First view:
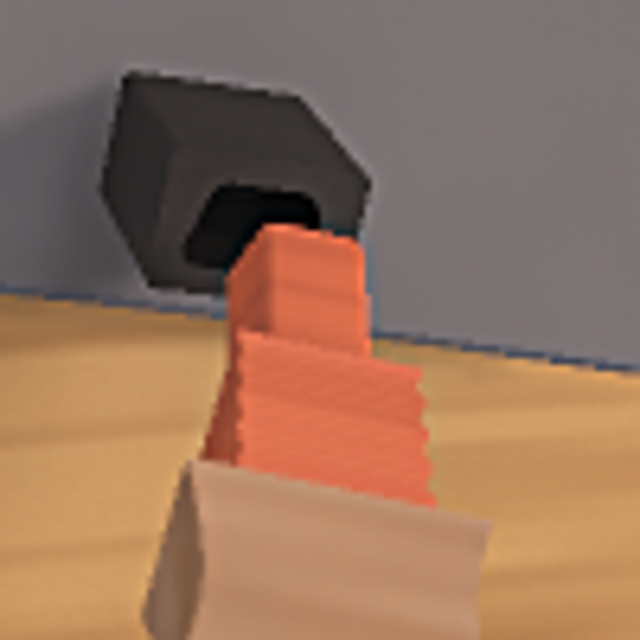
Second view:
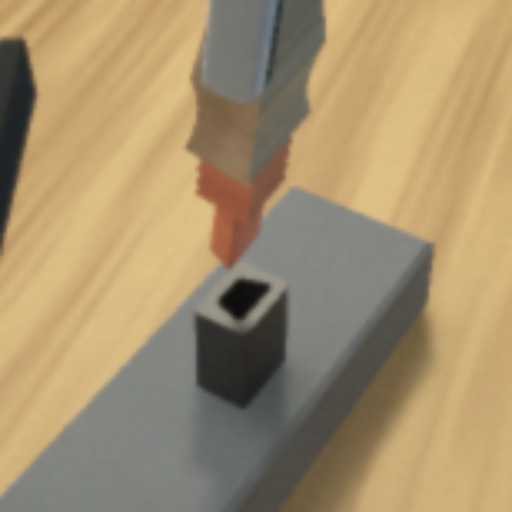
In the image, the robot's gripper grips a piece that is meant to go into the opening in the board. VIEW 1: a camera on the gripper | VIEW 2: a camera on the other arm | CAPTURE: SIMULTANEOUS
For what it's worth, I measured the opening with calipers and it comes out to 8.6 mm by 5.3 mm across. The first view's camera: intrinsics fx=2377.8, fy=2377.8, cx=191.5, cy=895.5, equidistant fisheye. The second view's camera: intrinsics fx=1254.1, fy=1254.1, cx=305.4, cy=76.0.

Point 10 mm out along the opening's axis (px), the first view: (301, 294)

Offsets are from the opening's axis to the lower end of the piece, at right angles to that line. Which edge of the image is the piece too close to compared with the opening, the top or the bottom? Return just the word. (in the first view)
top

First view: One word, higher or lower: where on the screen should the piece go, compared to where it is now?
lower

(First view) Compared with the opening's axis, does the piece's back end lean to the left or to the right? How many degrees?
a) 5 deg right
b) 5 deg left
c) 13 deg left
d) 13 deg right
c
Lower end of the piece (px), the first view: (304, 262)
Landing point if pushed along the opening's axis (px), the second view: (232, 292)
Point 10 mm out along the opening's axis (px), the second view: (242, 245)
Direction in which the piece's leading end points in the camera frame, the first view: [0.02, -0.72, 0.69]
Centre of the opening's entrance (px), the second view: (242, 296)
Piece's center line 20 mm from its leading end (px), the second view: (244, 161)
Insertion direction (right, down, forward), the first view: [-0.20, -0.58, 0.79]
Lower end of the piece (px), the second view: (232, 244)
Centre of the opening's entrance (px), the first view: (258, 231)
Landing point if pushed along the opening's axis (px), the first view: (263, 205)

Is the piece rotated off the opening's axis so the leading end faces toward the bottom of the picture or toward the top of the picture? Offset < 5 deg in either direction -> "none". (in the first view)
Up

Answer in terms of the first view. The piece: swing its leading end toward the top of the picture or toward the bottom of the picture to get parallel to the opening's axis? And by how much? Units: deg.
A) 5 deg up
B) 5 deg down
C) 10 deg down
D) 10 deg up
C

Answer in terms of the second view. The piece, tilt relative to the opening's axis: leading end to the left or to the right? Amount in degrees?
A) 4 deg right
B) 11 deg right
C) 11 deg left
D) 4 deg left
D

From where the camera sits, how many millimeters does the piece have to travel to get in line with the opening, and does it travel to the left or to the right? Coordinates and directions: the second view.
1.4 mm, to the right

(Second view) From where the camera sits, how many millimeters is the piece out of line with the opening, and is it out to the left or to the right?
1.4 mm, to the left
